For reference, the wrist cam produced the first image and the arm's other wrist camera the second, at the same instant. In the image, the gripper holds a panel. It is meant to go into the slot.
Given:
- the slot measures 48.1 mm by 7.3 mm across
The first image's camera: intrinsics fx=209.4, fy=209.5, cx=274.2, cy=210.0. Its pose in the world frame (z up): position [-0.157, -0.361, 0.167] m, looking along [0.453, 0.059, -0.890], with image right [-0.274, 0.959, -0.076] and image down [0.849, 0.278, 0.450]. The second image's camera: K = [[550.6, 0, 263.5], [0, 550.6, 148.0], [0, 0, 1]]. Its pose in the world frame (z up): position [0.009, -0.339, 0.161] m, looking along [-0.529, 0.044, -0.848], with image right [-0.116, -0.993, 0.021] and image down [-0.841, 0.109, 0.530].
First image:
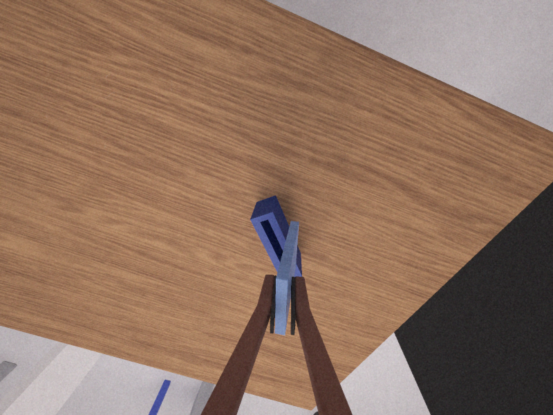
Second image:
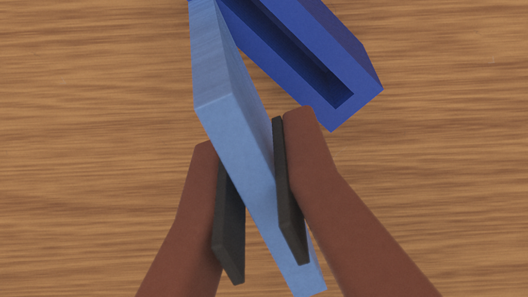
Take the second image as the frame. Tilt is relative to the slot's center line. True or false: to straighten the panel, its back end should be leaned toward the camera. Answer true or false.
false
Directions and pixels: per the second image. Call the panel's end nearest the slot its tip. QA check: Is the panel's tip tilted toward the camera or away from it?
The tip is tilted 2° away from the camera.
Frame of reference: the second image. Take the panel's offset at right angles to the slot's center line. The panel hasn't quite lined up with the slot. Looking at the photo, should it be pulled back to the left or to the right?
It should be pulled back to the right.
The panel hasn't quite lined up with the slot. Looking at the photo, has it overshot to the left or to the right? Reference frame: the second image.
It has overshot to the left.
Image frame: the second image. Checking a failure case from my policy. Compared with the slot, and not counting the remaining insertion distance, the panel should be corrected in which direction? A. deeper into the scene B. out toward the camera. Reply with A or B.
B
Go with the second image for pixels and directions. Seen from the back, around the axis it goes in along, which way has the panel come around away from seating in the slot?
Clockwise
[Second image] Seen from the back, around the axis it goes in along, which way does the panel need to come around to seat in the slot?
Counterclockwise
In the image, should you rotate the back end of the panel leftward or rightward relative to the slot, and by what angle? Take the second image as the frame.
Leftward, 7°
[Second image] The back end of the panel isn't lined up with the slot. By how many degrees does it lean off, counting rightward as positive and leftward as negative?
+7°
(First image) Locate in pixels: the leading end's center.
[293, 245]
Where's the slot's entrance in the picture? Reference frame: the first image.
[274, 243]
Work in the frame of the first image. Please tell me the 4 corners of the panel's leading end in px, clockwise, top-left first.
[290, 220], [299, 221], [295, 266], [288, 265]
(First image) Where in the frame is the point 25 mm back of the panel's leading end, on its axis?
[289, 264]
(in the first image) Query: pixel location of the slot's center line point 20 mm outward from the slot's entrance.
[273, 257]
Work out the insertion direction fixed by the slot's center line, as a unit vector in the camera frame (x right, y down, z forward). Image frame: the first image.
[0.08, -0.45, 0.89]
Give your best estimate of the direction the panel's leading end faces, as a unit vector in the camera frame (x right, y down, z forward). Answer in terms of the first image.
[0.19, -0.44, 0.88]
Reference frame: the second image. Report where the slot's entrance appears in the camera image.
[289, 47]
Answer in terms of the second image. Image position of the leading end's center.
[236, 74]
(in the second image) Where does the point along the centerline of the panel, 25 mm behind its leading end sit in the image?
[245, 112]
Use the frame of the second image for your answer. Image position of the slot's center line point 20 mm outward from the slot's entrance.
[293, 77]
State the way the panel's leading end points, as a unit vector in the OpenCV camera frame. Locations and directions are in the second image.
[-0.13, -0.49, 0.86]
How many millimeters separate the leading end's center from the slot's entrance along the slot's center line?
2 mm
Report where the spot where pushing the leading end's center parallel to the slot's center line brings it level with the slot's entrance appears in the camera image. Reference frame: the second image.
[236, 70]
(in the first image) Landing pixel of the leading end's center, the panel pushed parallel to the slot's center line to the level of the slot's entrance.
[293, 243]
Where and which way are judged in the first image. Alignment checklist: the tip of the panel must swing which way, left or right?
left
